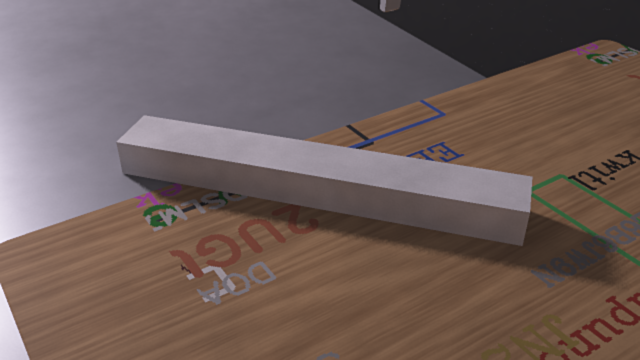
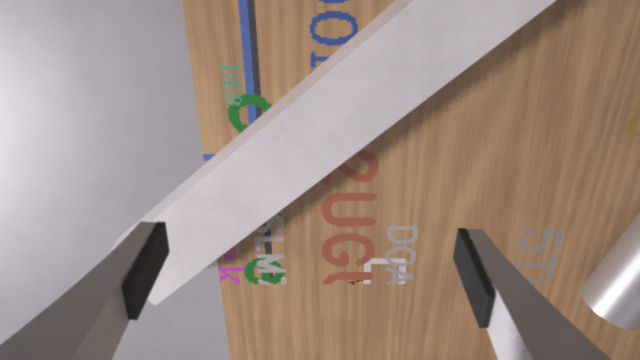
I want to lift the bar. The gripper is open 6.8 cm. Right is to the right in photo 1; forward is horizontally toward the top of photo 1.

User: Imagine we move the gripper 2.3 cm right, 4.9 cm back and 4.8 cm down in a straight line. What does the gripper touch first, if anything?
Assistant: Nothing
